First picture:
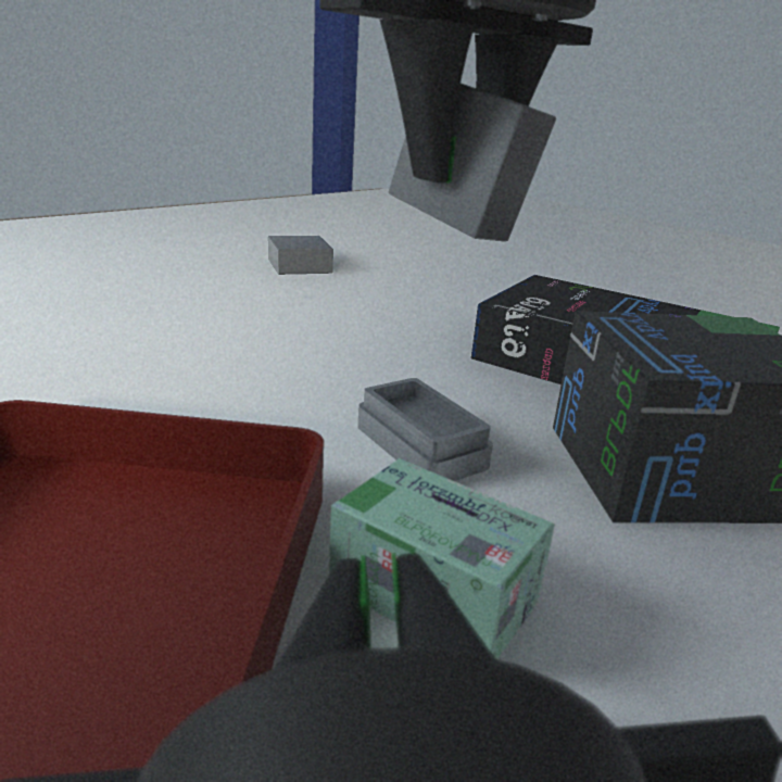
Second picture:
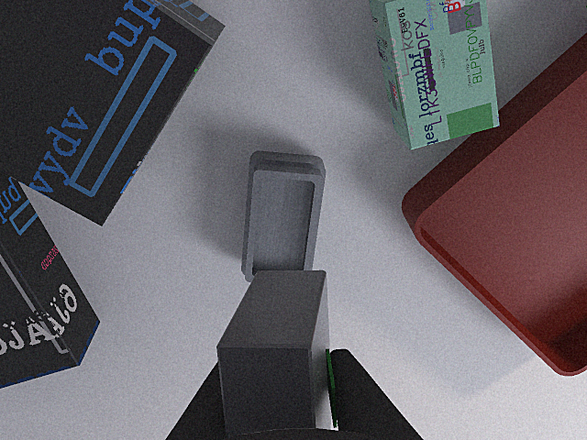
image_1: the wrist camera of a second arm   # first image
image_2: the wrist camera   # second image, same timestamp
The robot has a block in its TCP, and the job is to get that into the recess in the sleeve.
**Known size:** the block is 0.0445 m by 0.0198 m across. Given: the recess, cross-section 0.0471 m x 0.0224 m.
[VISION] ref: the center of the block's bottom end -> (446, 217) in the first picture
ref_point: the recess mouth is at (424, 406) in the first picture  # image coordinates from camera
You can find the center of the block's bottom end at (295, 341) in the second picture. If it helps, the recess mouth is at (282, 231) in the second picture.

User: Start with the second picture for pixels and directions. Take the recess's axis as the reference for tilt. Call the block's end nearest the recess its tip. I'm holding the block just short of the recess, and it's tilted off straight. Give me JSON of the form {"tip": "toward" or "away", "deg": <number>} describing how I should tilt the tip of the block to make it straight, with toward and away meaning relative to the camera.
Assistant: {"tip": "toward", "deg": 10}
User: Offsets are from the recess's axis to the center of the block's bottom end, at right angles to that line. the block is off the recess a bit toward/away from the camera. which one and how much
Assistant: toward, 3.1 mm
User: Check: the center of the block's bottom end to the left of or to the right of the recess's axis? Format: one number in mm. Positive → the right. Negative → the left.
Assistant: +2.2
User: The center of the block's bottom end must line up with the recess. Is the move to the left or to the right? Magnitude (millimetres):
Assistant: 2.2 mm left
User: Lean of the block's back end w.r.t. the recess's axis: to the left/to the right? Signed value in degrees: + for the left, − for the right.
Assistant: +10
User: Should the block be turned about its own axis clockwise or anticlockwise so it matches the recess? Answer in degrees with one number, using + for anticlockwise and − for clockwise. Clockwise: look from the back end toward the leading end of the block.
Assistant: -10
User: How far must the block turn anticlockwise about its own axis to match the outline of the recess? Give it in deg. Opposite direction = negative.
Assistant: -10
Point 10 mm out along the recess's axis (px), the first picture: (427, 384)
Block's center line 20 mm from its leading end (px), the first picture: (465, 161)
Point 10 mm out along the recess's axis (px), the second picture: (282, 242)
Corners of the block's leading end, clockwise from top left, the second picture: (258, 271), (324, 271), (330, 407), (269, 405)
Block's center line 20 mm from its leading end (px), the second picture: (285, 379)
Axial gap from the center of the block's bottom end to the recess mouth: 77.9 mm
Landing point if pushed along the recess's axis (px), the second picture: (287, 224)
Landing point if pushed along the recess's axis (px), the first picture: (426, 411)
